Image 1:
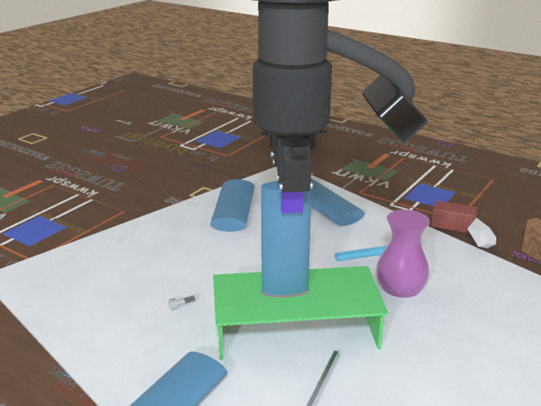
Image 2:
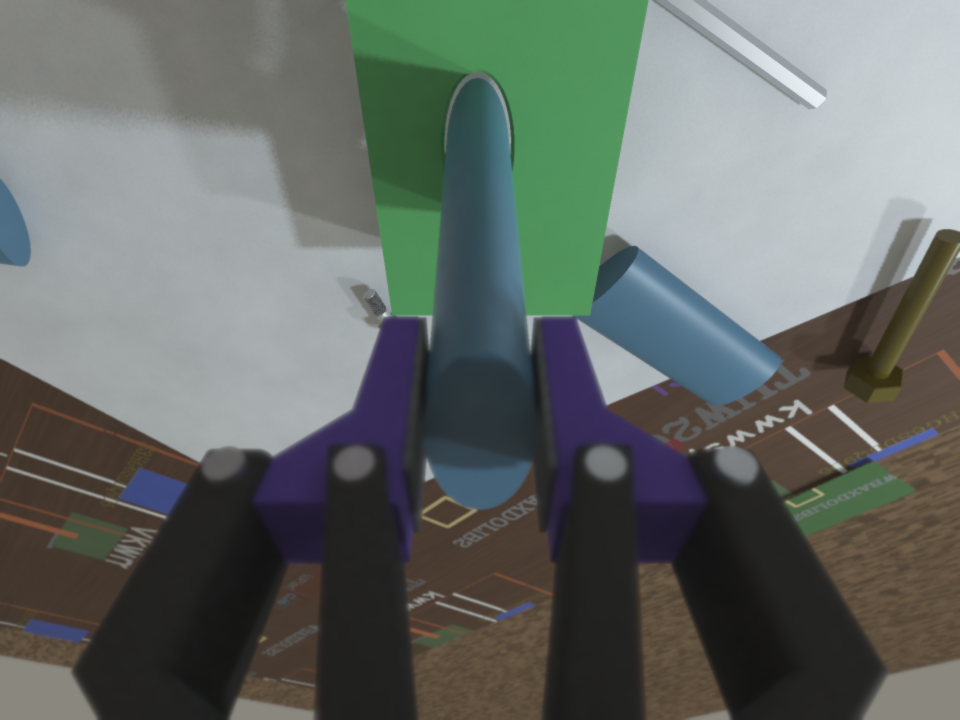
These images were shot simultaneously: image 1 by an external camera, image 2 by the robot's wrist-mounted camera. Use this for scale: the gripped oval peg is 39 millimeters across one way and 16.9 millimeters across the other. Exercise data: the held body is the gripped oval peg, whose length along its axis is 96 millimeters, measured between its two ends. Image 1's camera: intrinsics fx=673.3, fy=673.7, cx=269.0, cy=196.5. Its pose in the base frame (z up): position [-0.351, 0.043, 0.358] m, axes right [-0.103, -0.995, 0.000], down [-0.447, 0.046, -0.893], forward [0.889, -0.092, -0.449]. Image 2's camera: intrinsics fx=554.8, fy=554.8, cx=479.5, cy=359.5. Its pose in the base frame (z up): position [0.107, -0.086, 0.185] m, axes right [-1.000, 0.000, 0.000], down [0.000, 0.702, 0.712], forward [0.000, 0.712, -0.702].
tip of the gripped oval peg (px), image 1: [285, 289]
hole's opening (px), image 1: [285, 290]
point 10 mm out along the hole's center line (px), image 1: [285, 280]
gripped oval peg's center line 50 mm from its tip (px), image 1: [285, 237]
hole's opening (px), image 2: [477, 152]
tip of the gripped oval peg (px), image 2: [477, 154]
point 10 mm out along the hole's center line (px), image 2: [477, 169]
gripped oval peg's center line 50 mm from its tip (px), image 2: [478, 263]
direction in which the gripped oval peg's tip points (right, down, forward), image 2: [-0.01, -0.71, 0.70]
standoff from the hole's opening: 1.2 mm
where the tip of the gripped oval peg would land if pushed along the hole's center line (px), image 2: [477, 152]
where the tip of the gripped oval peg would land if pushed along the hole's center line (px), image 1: [285, 290]

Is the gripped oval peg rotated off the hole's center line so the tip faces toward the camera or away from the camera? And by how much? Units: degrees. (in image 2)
0°

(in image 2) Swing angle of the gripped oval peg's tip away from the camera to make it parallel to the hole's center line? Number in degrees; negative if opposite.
0

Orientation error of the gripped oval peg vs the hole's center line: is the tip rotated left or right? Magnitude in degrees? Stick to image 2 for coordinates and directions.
0°

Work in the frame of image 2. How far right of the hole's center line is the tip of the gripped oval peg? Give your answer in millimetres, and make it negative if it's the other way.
0.0
